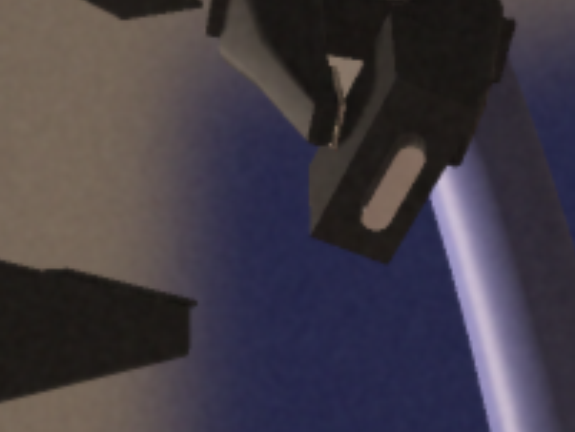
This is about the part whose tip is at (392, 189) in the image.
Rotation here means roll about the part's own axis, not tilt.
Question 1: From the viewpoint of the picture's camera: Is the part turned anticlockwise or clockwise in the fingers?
clockwise
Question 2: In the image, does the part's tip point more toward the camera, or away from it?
toward
